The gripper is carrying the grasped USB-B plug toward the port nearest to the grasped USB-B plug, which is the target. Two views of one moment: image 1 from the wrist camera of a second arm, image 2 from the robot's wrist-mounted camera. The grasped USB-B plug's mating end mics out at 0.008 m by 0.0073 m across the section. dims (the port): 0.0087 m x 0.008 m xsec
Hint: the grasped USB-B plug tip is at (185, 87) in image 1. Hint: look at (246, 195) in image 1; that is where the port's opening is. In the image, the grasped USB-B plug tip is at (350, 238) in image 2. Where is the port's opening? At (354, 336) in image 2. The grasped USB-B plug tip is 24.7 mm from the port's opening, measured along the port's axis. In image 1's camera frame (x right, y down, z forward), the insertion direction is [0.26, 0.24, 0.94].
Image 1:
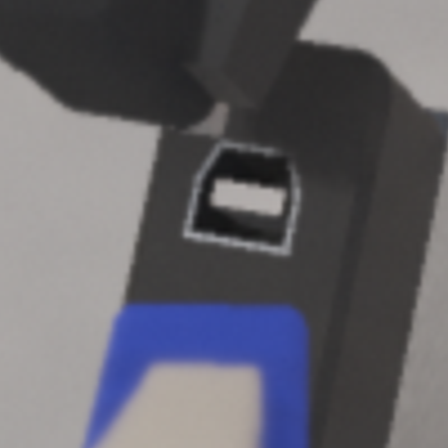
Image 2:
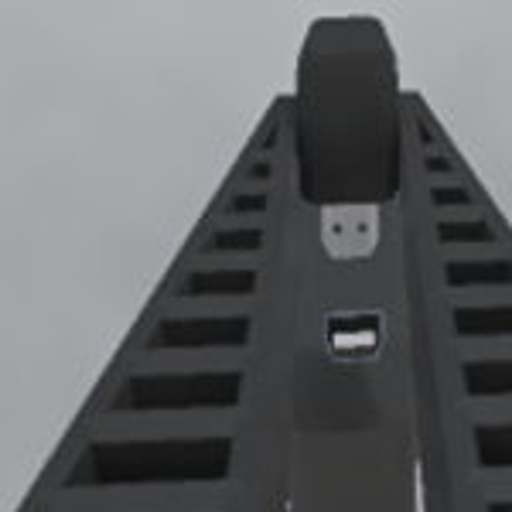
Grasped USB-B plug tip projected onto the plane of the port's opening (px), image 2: (352, 359)
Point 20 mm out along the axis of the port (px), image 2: (353, 240)
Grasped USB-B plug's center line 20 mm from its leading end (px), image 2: (348, 130)
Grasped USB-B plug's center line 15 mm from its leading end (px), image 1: (134, 36)

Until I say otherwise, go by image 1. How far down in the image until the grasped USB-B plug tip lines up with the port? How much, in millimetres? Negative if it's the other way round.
4.1

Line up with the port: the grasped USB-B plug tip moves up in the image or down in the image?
Down

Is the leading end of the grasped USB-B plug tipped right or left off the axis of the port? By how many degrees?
1° left
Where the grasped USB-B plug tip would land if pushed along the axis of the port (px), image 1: (260, 149)
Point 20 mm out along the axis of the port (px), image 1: (184, 149)

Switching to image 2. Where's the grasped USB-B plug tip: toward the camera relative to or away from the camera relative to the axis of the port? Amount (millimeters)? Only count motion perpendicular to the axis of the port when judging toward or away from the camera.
4.3 mm toward

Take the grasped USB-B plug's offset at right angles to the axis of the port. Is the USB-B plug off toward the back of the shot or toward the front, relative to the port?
Toward the front
